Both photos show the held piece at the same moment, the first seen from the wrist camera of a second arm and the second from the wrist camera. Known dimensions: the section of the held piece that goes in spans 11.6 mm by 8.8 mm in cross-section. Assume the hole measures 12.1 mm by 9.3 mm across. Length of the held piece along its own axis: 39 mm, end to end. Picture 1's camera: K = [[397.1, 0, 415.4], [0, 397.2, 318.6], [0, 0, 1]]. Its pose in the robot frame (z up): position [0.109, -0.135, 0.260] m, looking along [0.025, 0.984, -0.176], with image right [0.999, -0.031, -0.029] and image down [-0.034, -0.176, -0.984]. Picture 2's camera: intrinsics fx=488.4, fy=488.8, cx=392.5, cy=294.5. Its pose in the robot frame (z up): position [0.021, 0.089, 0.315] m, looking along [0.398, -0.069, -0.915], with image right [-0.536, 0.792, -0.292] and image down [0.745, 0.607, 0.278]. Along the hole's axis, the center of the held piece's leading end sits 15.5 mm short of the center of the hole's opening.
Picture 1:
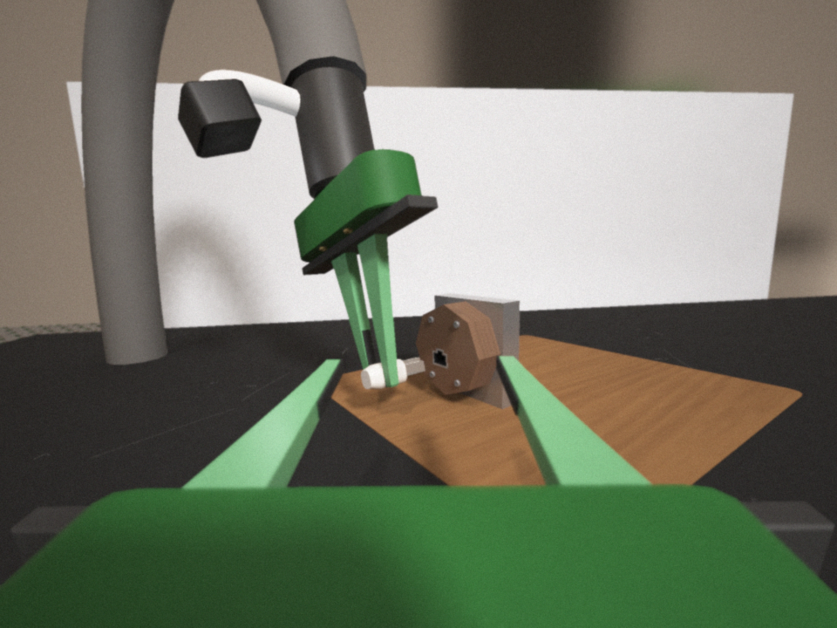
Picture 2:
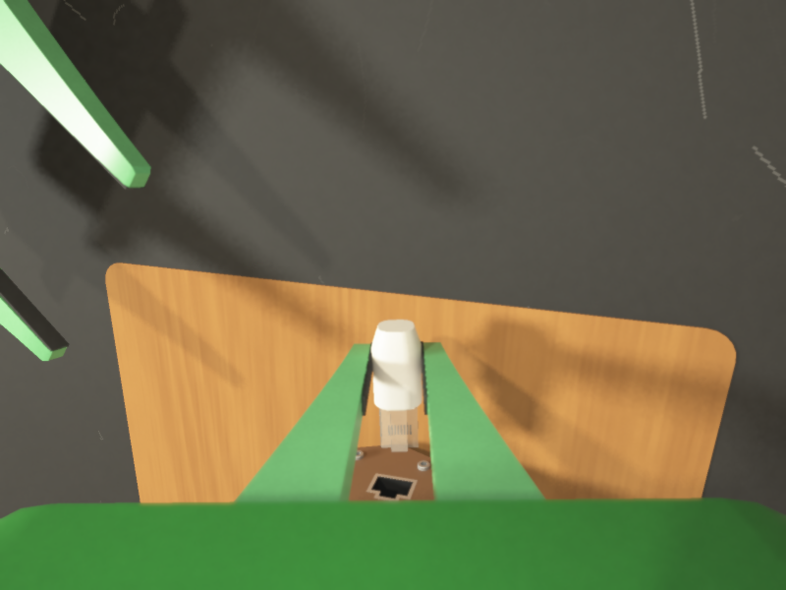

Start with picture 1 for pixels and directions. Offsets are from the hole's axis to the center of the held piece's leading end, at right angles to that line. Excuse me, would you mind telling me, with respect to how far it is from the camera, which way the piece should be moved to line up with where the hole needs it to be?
Nearer the camera
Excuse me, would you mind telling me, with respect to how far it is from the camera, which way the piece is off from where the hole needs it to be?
Too far from the camera
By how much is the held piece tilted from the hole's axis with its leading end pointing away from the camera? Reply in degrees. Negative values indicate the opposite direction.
0
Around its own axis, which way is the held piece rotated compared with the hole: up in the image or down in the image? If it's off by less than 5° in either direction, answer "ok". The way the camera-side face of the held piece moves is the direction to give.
up
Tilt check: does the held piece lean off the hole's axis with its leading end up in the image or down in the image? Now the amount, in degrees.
0°
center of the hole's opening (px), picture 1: [439, 359]
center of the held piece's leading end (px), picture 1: [419, 366]
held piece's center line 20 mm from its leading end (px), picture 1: [393, 372]
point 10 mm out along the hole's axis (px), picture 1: [428, 362]
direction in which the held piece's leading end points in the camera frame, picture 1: [0.79, -0.13, 0.60]
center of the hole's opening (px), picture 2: [392, 485]
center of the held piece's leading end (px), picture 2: [399, 441]
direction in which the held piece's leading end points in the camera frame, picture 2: [0.03, 0.96, 0.28]
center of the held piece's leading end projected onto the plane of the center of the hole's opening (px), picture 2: [401, 483]
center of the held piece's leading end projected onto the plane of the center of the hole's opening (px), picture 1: [437, 361]
